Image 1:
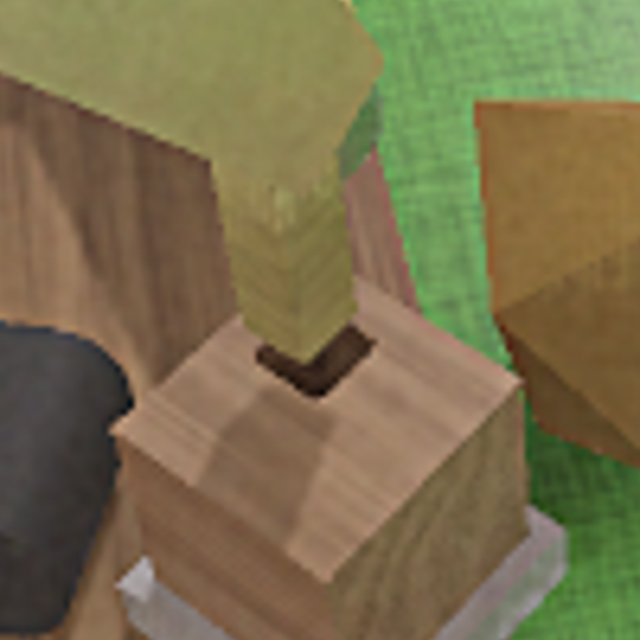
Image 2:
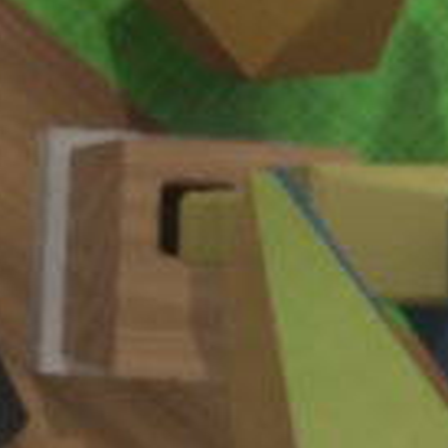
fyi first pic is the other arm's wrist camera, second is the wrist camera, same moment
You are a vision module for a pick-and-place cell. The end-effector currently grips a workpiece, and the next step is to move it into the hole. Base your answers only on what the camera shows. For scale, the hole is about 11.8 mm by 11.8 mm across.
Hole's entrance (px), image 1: (314, 349)
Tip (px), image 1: (300, 315)
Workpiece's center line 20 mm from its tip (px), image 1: (282, 208)
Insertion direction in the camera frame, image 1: [0.03, 0.71, 0.71]
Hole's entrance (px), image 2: (198, 220)
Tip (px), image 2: (218, 231)
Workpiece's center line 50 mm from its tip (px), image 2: (371, 234)
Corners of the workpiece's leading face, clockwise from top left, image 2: (180, 193), (256, 193), (256, 269), (180, 268)
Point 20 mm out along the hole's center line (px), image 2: (246, 220)
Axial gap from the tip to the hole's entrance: 8.6 mm
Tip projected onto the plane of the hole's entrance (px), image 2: (199, 230)
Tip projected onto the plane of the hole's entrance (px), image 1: (307, 357)
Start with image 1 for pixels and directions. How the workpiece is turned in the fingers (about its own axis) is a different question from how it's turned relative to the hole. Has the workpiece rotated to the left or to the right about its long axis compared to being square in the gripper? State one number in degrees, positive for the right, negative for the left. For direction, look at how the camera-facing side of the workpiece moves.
0
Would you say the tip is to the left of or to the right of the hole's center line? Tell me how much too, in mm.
Left, 1.0 mm
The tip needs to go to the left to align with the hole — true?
No
